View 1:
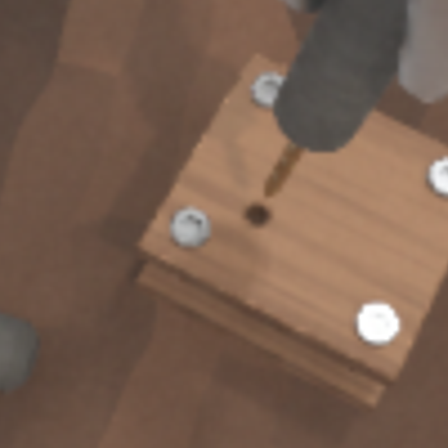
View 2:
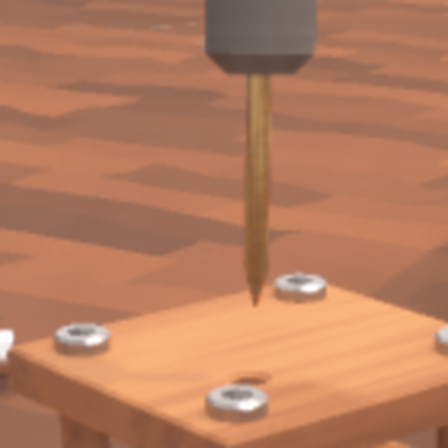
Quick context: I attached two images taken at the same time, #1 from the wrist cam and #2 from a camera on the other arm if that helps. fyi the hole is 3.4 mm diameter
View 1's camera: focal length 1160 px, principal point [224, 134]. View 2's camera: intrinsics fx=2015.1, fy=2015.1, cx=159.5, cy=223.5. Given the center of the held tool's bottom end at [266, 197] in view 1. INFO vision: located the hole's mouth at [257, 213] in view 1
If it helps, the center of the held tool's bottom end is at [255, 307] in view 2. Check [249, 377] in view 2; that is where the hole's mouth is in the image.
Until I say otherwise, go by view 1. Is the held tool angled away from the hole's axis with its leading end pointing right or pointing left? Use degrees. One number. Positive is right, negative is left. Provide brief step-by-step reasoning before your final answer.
Leading end at [266, 197]
30 mm back along its center line: [330, 88]
If it were straight, that would be at [292, 94]
The difference has a component of 35.6 px right
At about 8.83 px/mm, that's 35.6 / 8.83 = 4.0 mm
Its rear end leans asin(4.0 / 30) = 8° that way, so its leading end points left
=> -8
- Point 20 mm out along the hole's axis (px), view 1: [272, 153]
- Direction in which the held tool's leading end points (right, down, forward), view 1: [-0.21, 0.46, 0.86]
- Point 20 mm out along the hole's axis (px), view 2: [247, 174]
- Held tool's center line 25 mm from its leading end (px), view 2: [259, 43]
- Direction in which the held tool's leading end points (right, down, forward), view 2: [-0.01, 0.99, 0.10]
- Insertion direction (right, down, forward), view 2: [0.02, 0.97, 0.25]
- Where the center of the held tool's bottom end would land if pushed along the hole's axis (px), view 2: [256, 376]
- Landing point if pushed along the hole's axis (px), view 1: [261, 216]

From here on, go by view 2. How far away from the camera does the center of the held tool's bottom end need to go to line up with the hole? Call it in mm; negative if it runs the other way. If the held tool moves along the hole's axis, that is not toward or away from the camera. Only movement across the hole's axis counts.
-0.3

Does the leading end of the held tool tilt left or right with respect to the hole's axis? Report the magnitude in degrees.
Left, 1 deg

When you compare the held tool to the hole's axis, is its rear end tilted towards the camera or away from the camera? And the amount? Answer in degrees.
Away, 9 deg

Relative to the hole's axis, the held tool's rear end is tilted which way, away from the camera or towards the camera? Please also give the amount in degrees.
Away, 9 deg
